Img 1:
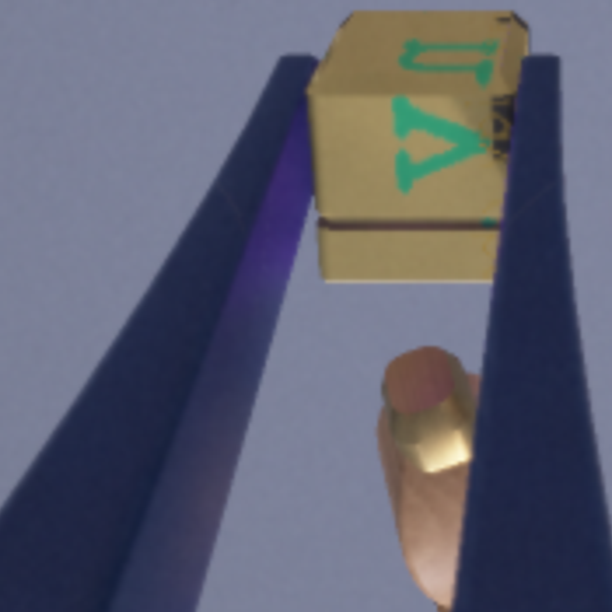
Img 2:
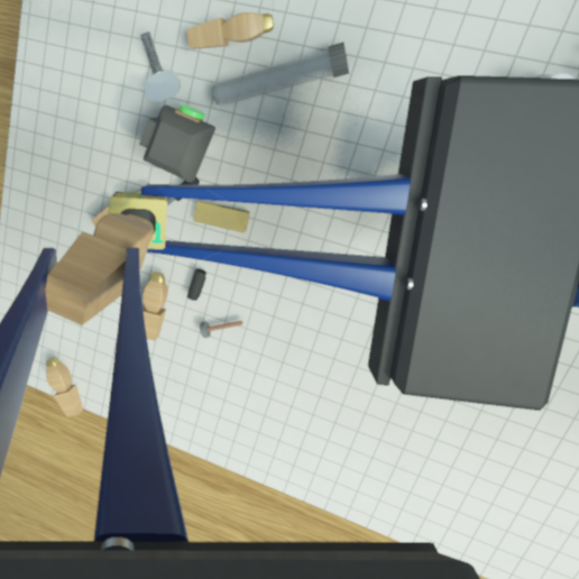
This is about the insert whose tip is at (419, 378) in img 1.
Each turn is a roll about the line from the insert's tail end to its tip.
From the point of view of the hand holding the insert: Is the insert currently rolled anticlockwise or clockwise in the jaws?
clockwise
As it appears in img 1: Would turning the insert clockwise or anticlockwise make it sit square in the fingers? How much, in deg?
clockwise, 15.6°
